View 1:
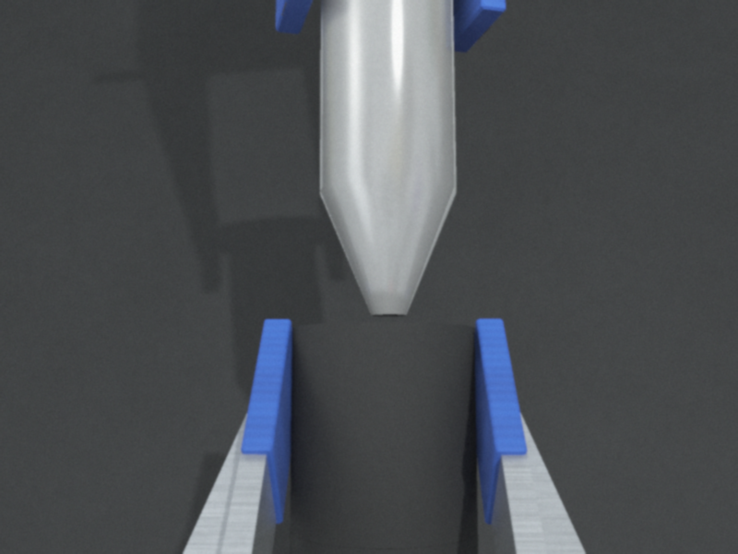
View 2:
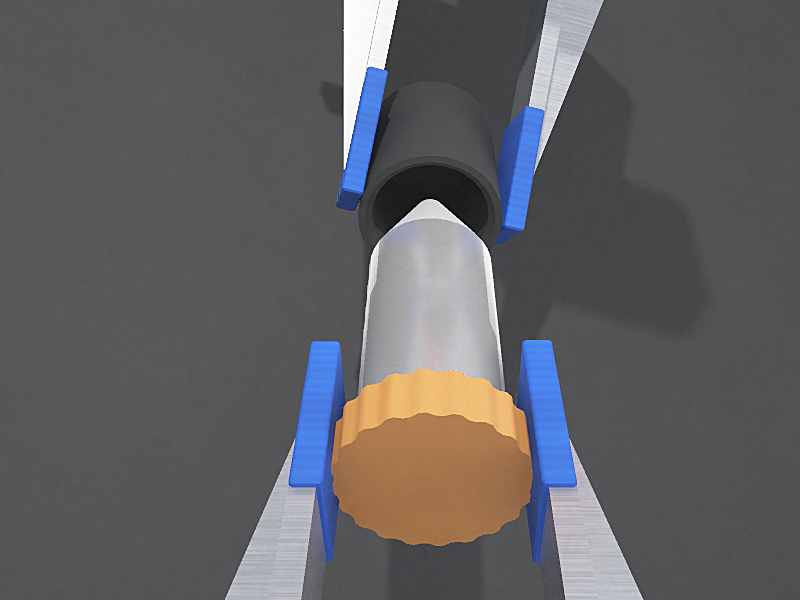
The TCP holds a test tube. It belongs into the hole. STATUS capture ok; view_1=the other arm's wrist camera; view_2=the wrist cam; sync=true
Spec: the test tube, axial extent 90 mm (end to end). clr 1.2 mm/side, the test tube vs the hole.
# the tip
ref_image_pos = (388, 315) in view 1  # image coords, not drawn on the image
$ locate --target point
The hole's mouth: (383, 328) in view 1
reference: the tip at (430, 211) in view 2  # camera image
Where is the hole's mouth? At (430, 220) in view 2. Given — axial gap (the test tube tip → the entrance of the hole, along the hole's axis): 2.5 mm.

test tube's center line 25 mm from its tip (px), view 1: (388, 197)
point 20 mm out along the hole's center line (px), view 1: (383, 235)
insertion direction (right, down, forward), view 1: [0.00, 0.99, -0.13]
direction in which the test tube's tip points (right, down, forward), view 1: [0.00, 0.99, -0.13]
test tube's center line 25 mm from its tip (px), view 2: (430, 267)
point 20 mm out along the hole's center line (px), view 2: (430, 264)
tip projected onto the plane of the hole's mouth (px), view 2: (430, 206)
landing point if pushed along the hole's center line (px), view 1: (388, 327)
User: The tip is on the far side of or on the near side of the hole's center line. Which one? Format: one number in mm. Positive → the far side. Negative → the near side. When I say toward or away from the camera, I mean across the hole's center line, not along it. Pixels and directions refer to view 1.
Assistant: -4.2
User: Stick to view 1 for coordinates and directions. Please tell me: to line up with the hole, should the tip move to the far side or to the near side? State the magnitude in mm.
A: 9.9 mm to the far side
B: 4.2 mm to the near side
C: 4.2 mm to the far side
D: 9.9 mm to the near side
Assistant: C
